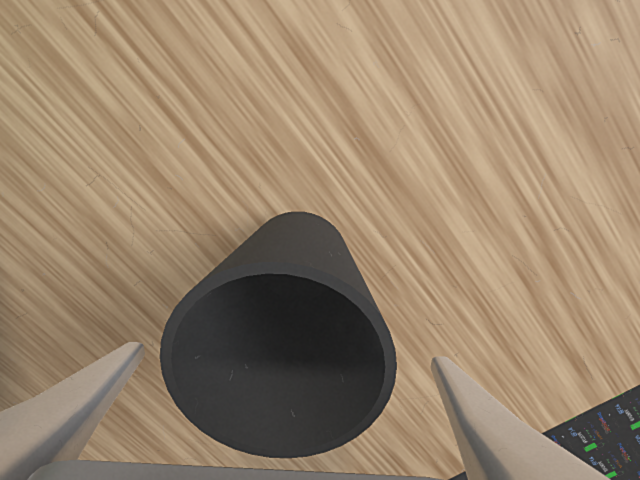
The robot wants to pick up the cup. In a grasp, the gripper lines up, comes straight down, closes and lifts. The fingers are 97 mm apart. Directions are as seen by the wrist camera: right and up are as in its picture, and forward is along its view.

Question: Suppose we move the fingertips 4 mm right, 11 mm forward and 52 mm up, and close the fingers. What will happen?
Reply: It slips out as the fingers close.

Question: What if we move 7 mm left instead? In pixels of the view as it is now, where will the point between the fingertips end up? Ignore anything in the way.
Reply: [266, 356]

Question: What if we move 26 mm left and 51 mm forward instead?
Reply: [239, 324]

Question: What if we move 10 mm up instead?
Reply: [287, 326]
